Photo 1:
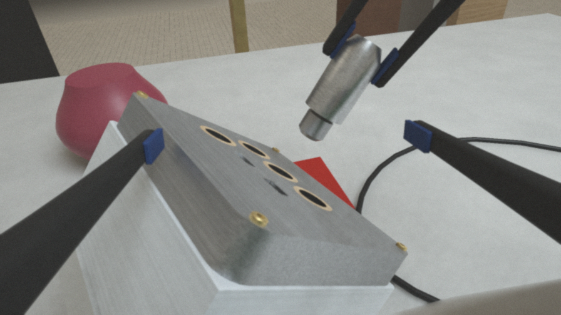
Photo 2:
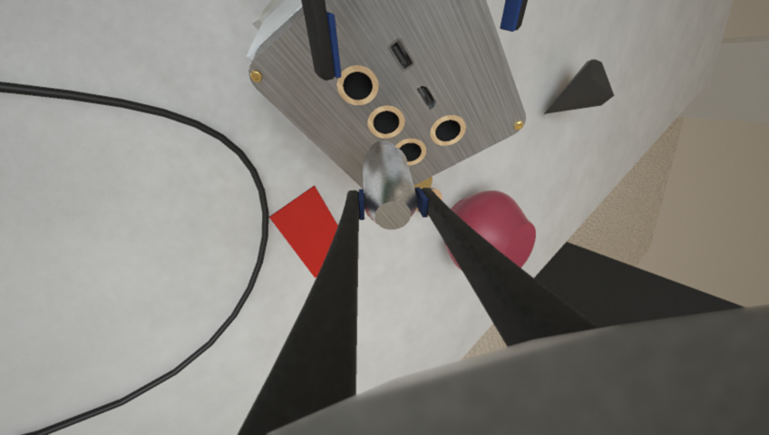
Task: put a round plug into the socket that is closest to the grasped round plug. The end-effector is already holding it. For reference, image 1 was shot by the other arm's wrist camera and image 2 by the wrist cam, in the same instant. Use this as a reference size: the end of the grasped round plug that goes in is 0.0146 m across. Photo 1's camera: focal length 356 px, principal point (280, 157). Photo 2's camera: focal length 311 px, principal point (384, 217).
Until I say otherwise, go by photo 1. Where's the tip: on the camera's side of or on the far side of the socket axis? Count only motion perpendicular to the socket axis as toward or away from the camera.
Far side
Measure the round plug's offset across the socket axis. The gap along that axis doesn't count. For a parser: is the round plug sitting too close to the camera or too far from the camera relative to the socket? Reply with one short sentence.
It is too far from the camera.
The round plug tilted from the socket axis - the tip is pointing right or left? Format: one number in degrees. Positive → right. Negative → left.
-2
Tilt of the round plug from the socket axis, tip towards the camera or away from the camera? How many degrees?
11° away
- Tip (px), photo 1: (308, 135)
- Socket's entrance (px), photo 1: (280, 171)
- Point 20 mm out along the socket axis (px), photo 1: (300, 138)
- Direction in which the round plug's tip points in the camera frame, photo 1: [-0.50, 0.80, 0.33]
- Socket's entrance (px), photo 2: (386, 122)
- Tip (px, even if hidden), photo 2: (382, 151)
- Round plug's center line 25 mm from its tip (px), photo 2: (386, 177)
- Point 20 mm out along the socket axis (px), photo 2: (389, 144)
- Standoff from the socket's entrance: 23 mm
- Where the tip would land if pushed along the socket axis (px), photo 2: (379, 126)
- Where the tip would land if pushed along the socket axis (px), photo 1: (286, 173)
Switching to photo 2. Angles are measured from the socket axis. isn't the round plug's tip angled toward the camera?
no
